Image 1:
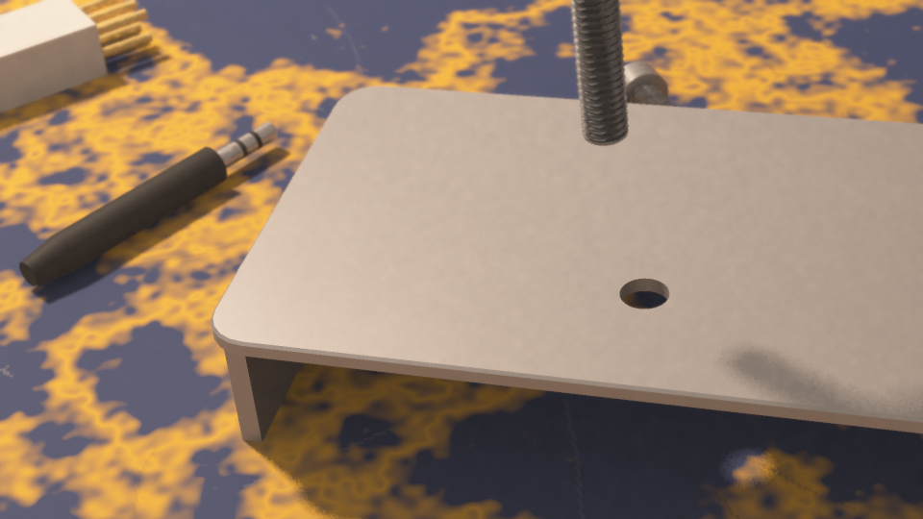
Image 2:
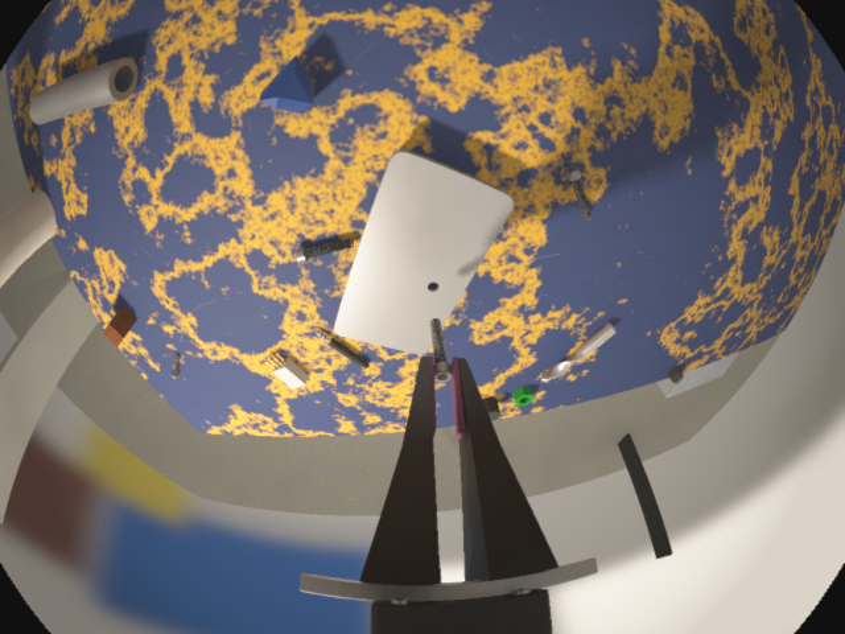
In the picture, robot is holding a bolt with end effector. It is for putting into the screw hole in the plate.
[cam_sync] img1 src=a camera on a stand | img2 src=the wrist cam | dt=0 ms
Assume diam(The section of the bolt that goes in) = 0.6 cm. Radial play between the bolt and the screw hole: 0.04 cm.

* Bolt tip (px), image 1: [605, 134]
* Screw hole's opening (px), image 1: [644, 293]
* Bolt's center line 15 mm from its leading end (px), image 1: [597, 30]
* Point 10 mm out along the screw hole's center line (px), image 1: [643, 233]
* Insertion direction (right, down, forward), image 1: [0.07, 0.80, 0.59]
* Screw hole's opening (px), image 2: [433, 286]
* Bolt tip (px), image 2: [435, 321]
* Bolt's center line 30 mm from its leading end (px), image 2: [441, 367]
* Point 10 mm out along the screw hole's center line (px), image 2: [434, 297]
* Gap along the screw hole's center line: 25 mm
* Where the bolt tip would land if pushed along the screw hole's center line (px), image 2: [430, 293]
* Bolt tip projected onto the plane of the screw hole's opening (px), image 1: [609, 293]

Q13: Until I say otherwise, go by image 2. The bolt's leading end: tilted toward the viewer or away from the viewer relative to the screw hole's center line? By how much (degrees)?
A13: Toward, 2°

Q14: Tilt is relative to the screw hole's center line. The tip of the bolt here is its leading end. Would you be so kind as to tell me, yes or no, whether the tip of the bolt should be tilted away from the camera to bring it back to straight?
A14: Yes

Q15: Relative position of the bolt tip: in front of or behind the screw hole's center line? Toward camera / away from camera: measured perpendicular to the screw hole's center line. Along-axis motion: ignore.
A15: Behind

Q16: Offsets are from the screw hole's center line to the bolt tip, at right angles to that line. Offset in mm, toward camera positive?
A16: -4 mm

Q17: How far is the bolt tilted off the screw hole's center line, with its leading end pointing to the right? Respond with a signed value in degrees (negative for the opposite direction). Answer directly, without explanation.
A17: 0

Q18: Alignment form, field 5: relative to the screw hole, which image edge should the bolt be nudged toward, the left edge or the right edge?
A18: Right edge

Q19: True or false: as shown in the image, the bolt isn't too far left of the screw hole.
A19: False

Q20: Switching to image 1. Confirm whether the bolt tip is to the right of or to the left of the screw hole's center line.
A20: Left

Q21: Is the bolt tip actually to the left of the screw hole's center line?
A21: Yes

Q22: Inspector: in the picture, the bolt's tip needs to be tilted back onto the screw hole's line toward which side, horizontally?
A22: Left

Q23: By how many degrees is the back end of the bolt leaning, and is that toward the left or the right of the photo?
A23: 2°, toward the left.
